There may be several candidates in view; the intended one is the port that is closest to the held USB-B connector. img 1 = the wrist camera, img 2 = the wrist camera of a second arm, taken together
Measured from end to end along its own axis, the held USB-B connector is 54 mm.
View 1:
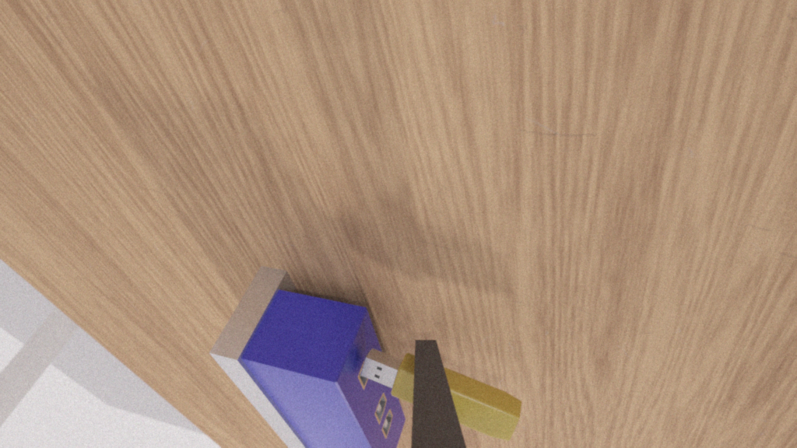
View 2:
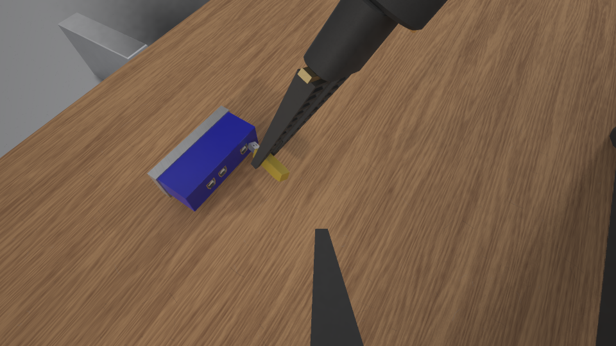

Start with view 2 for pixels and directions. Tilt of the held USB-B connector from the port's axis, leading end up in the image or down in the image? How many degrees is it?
up, 11°
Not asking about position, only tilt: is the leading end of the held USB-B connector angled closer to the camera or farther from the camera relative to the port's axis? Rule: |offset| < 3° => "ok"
farther
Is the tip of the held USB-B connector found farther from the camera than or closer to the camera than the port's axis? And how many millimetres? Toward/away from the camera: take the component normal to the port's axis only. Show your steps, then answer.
View 2: leading end at (251, 145), port at (244, 149)
View 1: leading end at (366, 359), port at (365, 371)
Let g be the gap along the axis, d the offset away from view 2's camera, and s the offset downward in view 2
s ≈ -7.4 mm
In view 2 it looks 3.5 mm out along the axis: 0.88 g + 0.47 d + 0.01 s = 3.5
In view 1 it looks -3.7 mm across the axis (down is positive): -1.0 d - 0.03 s = -3.7
Solving: g = 2.0 mm, d = 3.9 mm
Answer: farther, 3.9 mm
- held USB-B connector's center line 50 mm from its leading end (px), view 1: (504, 416)
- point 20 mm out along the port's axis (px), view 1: (418, 384)
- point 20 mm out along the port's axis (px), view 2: (259, 158)
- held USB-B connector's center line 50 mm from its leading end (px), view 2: (282, 174)
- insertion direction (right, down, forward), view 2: [-0.83, -0.47, 0.30]
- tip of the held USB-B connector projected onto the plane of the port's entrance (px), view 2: (249, 144)
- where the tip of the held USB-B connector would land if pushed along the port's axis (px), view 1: (361, 358)
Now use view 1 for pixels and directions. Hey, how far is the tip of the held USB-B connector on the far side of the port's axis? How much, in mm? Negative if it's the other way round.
-7.5
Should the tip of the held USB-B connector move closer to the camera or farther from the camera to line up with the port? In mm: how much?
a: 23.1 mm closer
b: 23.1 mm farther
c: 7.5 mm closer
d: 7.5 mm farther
d
